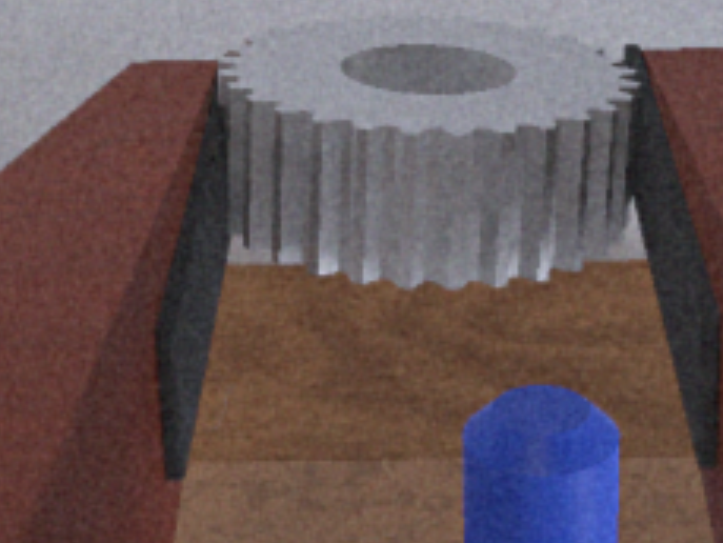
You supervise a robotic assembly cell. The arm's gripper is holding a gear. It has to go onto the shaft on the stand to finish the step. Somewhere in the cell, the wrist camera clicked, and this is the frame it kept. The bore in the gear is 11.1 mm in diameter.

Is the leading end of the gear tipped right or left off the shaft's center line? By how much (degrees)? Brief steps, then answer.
Leading end at [422, 210]
10 mm back along its center line: [428, 60]
If it were straight, that would be at [420, 64]
The difference has a component of 8.0 px right
At about 15.99 px/mm, that's 8.0 / 15.99 = 0.5 mm
Its tail end leans asin(0.5 / 10) = 3° that way, so its leading end points left
So: Left, 3°

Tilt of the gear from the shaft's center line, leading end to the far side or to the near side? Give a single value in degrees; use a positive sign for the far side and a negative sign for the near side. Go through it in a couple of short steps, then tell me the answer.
If it were straight, the gear would be seen about 66° from end-on
It's seen about 70° from end-on
Its tail end leans 70 - 66 = 4° to the far side, so its leading end points to the near side
So: -4

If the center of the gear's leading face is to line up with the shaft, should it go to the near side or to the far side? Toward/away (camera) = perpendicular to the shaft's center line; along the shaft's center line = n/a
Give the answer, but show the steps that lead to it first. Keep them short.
Leading end at [422, 210], shaft at [541, 409]
Gap along the axis ≈ 16.8 mm
Pushed straight on, it lands at [425, 439]
Its miss has a component of 30.9 px to the near side
Scale that way ≈ 7.48 px/mm
Offset = 30.9 / 7.48 = 4.1 mm
So: Far side

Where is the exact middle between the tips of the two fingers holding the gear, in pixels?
[432, 107]

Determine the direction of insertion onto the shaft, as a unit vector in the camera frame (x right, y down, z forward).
[0.01, 0.93, 0.35]

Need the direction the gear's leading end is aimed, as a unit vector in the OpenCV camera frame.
[-0.04, 0.96, 0.29]
